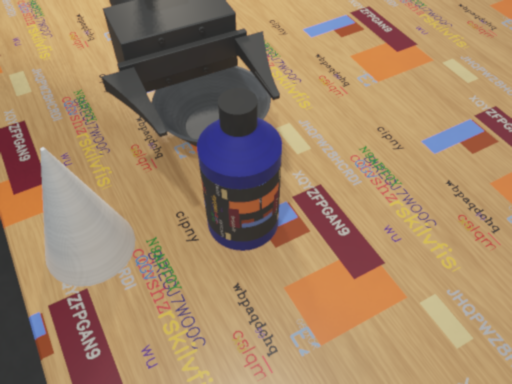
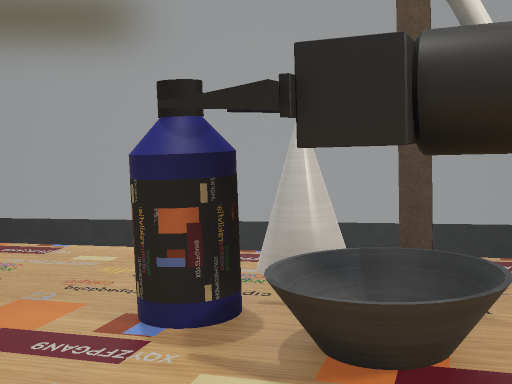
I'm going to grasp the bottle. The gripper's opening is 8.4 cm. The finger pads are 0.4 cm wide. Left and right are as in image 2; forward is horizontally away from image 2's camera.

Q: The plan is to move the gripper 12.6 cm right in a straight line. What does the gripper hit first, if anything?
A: Nothing
